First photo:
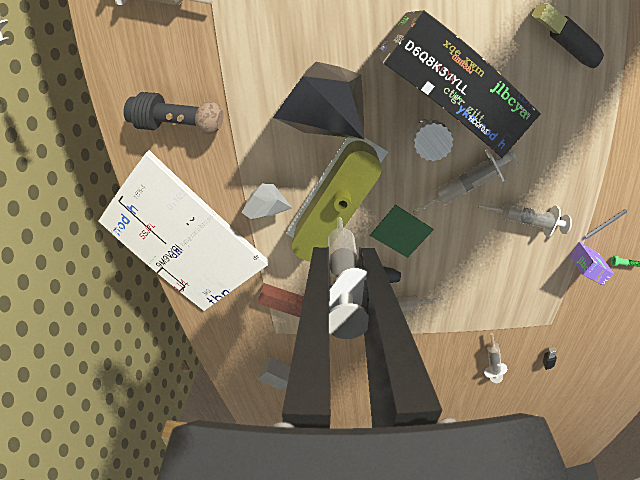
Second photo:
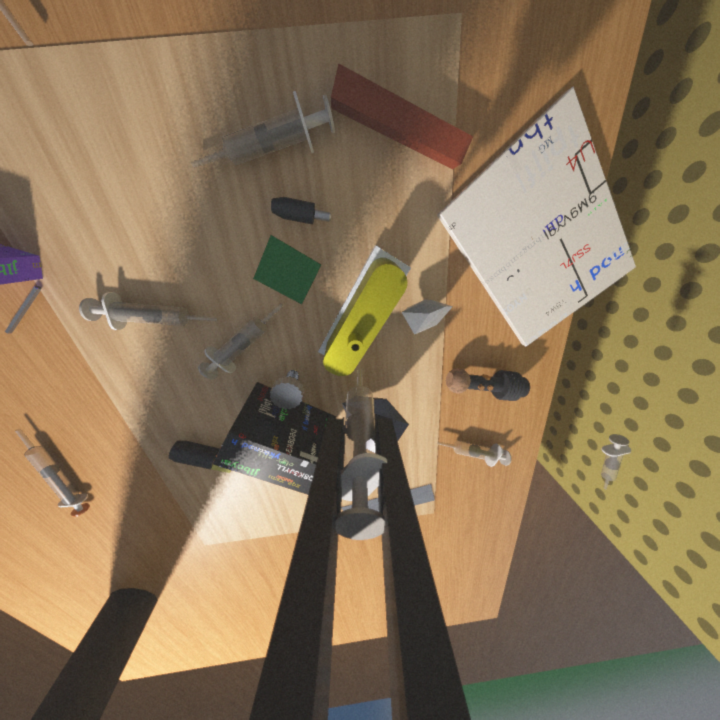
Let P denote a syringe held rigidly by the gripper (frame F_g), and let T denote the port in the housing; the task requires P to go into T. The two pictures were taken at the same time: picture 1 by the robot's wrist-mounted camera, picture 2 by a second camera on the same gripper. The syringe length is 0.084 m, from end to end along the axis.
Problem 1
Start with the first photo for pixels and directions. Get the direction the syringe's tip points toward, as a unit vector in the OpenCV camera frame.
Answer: [0.01, -0.48, 0.87]
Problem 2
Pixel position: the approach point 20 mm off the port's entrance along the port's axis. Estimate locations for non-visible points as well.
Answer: (343, 219)
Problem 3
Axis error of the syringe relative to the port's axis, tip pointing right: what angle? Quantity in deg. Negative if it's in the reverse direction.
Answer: -2
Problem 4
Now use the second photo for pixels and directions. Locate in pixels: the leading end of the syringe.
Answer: (359, 370)
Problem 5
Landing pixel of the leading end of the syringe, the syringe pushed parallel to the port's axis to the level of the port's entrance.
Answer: (358, 350)
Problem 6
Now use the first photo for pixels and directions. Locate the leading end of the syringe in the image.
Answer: (339, 219)
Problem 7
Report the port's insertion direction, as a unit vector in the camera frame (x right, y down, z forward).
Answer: [0.04, -0.50, 0.87]
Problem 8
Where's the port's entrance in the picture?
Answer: (342, 204)
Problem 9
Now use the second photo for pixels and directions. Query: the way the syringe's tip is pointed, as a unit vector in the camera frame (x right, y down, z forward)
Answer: [0.00, -0.52, 0.85]
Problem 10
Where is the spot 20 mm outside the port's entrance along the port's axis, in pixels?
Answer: (356, 363)
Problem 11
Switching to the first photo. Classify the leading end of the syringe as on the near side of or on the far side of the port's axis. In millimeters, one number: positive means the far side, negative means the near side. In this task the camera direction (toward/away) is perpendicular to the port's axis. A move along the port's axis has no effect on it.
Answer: -2.5
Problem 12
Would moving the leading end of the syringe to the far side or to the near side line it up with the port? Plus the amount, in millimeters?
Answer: 2.5 mm to the far side
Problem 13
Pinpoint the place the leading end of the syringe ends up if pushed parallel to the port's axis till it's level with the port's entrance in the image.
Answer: (339, 201)
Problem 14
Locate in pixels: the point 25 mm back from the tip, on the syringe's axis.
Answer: (341, 241)
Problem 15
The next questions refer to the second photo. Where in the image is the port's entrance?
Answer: (355, 347)
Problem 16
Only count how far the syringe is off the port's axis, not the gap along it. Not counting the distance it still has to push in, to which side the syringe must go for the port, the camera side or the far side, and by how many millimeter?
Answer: To the camera side, 2.5 mm.
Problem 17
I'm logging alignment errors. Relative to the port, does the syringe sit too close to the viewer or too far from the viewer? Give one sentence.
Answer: It sits too far from the viewer.
